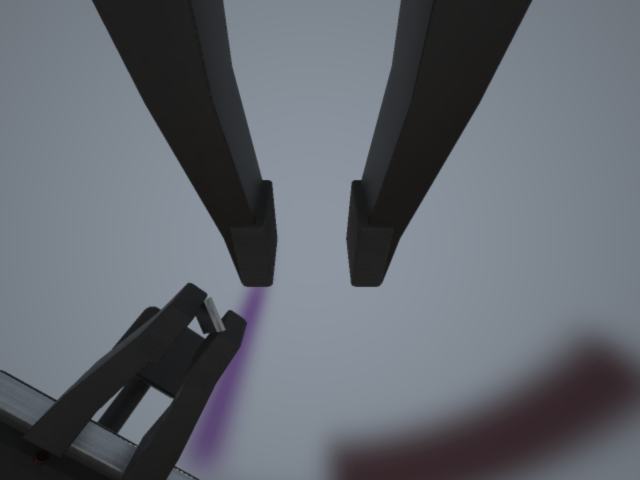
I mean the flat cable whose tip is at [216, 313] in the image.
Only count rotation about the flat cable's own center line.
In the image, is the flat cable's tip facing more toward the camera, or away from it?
Toward
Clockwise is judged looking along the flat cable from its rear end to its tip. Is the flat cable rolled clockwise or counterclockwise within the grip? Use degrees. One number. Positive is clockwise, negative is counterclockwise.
-31.2
